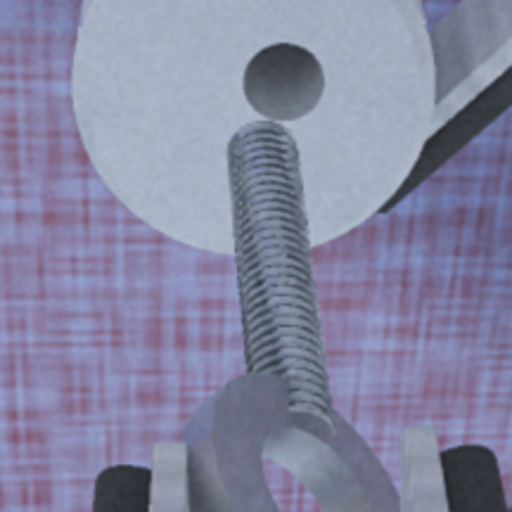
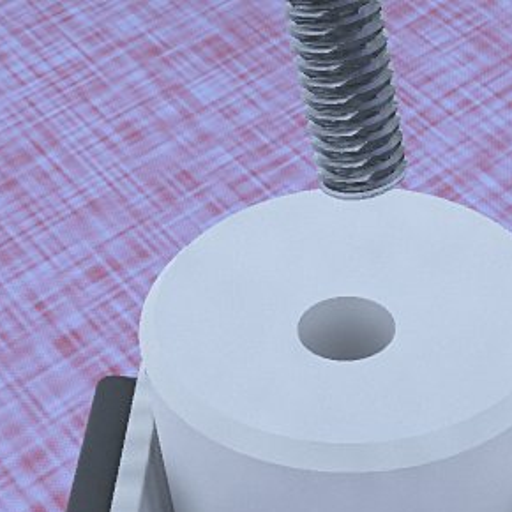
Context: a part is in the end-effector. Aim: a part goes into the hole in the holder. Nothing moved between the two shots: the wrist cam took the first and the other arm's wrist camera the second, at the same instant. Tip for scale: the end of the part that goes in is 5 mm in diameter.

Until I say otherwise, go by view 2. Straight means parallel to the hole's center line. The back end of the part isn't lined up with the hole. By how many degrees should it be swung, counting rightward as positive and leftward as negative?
+8.9°
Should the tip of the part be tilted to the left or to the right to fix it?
The tip should be tilted to the left.
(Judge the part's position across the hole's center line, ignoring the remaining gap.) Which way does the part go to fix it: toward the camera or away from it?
Toward the camera, 1 mm.
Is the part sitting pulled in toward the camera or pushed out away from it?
Pushed out away from the camera, 1 mm.
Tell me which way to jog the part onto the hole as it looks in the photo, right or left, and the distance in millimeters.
Left, 1 millimeter
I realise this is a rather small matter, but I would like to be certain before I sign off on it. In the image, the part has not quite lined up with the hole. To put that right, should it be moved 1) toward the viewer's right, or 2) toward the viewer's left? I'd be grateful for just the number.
2
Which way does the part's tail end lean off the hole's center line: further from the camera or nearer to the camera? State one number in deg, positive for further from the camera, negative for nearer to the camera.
5.3
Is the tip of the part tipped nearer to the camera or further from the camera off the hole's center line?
Nearer
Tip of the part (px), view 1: (262, 149)
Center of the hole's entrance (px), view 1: (283, 83)
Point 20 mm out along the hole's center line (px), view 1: (293, 229)
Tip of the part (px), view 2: (363, 178)
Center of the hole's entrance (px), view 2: (346, 327)
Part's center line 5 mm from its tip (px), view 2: (348, 90)
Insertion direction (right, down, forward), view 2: [0.04, 0.66, 0.75]
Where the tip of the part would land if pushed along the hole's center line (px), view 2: (364, 312)
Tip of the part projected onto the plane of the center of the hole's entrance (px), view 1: (259, 86)
